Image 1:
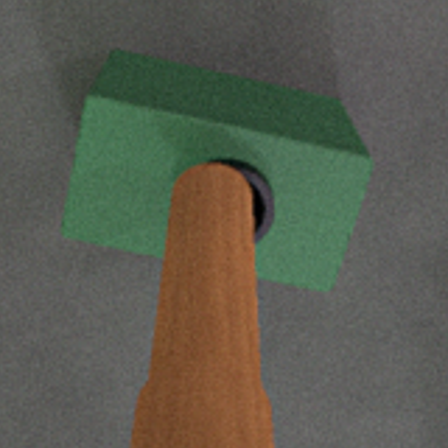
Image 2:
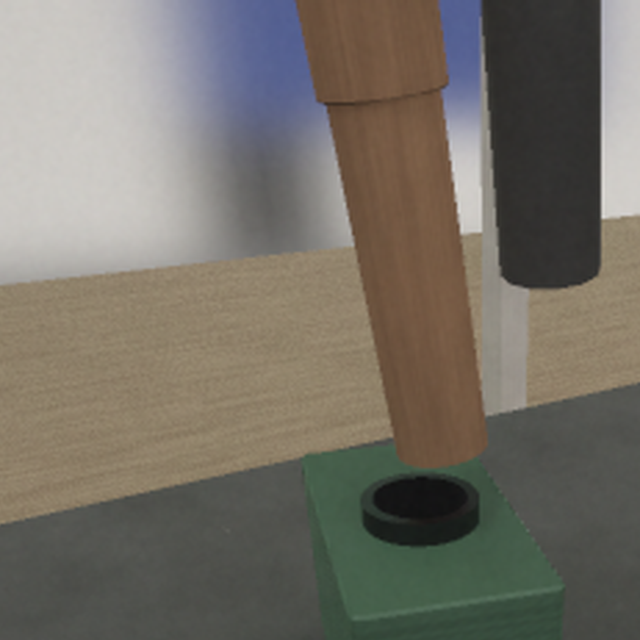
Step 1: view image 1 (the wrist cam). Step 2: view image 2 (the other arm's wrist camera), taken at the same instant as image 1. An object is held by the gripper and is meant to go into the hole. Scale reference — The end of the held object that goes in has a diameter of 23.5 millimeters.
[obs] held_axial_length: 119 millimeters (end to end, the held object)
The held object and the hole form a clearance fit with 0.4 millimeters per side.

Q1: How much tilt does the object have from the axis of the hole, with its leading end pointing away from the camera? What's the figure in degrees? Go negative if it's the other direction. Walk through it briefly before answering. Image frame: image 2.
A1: If it were straight, the object would be seen about 67° from end-on
It's seen about 65° from end-on
Its rear end leans 67 - 65 = 2° closer to the camera, so its leading end points farther from the camera
Final answer: 2
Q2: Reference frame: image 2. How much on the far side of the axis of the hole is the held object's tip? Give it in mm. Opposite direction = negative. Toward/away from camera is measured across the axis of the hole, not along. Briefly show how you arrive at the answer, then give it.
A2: Image 2: leading end at (442, 446), hole at (420, 497)
Image 1: leading end at (211, 197), hole at (226, 210)
Let g be the gap along the axis, d the offset away from image 2's camera, and s the offset to the right in image 2
s ≈ 6.1 mm
In image 2 it looks 12.5 mm out along the axis: 0.9 g + 0.43 d - 0.01 s = 12.5
In image 1 it looks -4.3 mm across the axis (right is positive): -0.88 d + 0.47 s = -4.3
Solving: g = 10.1 mm, d = 8.1 mm
Final answer: 8.1
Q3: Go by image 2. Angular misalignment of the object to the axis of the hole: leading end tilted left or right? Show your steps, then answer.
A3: Leading end at (442, 446)
50 mm back along its center line: (407, 236)
If it were straight, that would be at (435, 232)
The difference has a component of 28.3 px left
At about 4.55 px/mm, that's 28.3 / 4.55 = 6.2 mm
Its rear end leans asin(6.2 / 50) = 7° that way, so its leading end points right
Final answer: right
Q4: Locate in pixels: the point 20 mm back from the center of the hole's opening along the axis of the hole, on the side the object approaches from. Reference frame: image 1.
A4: (228, 242)
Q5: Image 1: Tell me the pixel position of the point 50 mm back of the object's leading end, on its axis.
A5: (207, 316)
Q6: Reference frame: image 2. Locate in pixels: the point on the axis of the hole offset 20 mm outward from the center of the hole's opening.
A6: (416, 420)
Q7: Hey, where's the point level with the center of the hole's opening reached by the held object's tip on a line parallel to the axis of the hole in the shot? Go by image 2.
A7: (443, 482)
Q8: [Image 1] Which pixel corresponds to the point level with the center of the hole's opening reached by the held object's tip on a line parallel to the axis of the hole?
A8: (211, 183)
